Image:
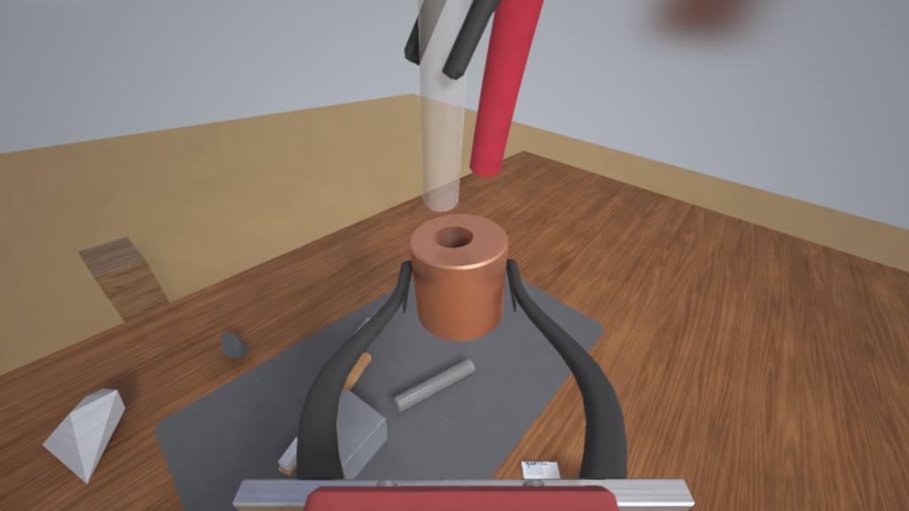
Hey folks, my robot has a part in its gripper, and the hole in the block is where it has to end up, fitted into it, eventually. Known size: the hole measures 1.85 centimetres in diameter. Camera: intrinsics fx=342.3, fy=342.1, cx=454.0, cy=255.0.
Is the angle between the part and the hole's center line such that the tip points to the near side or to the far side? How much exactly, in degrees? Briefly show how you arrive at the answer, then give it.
If it were straight, the part would be seen about 63° from end-on
It's seen about 51° from end-on
Its tail end leans 63 - 51 = 12° to the near side, so its tip points to the far side
Answer: 12 degrees to the far side
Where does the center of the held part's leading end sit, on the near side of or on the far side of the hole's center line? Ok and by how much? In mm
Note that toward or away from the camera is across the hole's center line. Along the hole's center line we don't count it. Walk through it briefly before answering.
Tip at (440, 201), hole at (453, 236)
Gap along the axis ≈ 20.2 mm
Pushed straight in, it lands at (442, 241)
Its miss has a component of 4.2 px to the near side
Scale that way ≈ 1.18 px/mm
Offset = 4.2 / 1.18 = 3.6 mm
Answer: 3.6 mm to the near side
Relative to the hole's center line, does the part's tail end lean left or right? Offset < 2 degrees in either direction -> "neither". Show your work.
Tip at (440, 201)
50 mm back along its center line: (443, 76)
If it were straight, that would be at (433, 68)
The difference has a component of 9.6 px right
At about 3.05 px/mm, that's 9.6 / 3.05 = 3.1 mm
Its tail end leans asin(3.1 / 50) = 4° that way, so its tip points left
Answer: right
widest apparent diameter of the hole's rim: 39 px
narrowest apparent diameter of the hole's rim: 21 px
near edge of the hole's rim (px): (454, 247)
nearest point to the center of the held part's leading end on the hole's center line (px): (452, 197)
